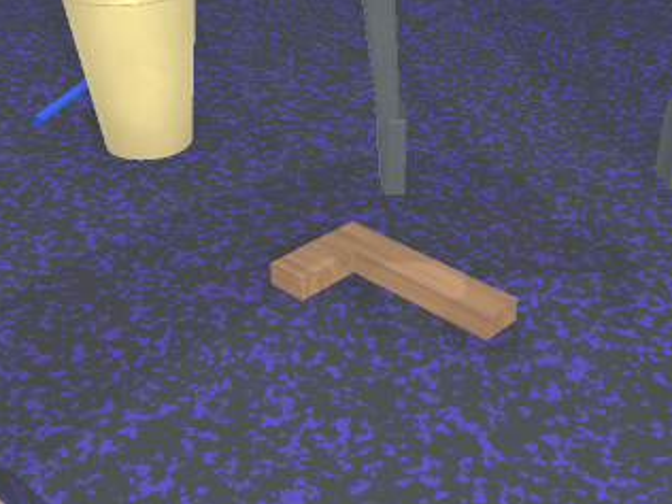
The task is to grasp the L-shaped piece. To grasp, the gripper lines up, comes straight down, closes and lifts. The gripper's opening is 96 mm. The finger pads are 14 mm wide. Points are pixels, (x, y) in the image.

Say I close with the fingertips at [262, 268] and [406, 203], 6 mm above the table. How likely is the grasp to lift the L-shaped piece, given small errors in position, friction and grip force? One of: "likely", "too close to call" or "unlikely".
unlikely
